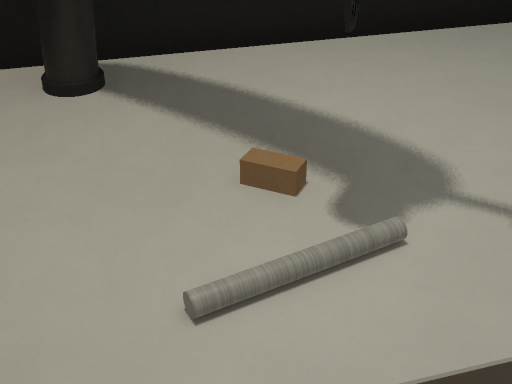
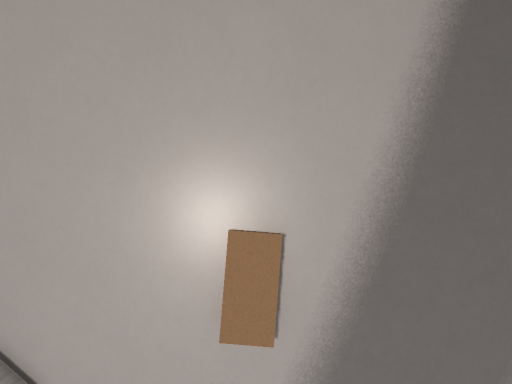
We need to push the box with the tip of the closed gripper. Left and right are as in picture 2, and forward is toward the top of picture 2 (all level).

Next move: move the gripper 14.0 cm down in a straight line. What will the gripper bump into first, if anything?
Nothing
